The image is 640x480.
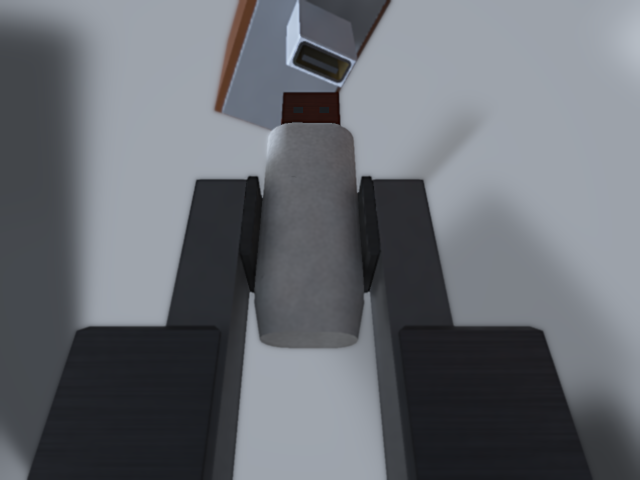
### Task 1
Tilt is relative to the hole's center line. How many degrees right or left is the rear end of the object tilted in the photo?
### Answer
3° left.
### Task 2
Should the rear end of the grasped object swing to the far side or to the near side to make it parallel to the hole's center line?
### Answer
Near side
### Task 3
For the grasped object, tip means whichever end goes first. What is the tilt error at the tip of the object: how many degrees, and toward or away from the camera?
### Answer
6° toward the camera
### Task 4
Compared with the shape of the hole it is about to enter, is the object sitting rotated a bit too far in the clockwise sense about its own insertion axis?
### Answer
No
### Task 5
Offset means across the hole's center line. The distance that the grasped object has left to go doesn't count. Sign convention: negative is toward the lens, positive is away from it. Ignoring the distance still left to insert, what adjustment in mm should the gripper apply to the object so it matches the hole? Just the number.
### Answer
2.7
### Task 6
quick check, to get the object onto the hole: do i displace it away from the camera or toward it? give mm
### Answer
away from the camera, 2.7 mm
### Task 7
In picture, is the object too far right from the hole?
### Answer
No
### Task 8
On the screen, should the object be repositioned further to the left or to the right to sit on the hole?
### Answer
It should be repositioned further to the right.
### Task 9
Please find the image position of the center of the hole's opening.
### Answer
(322, 63)
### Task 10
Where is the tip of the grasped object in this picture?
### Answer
(311, 100)
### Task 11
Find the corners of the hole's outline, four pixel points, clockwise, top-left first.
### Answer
(303, 43), (349, 63), (339, 81), (294, 62)
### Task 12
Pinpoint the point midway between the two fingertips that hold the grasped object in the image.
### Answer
(309, 199)
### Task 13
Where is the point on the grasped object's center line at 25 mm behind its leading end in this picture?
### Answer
(310, 192)
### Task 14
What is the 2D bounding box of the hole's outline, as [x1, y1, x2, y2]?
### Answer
[294, 43, 349, 81]
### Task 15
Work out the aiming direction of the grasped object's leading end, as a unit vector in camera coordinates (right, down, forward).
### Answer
[0.01, -0.86, 0.51]
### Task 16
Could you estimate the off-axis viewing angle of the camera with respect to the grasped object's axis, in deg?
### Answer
40
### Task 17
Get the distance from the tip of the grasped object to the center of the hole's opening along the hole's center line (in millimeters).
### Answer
19.1
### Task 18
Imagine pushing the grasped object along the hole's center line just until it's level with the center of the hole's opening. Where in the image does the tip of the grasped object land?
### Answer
(308, 53)
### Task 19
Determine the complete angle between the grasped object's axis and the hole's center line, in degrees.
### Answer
6
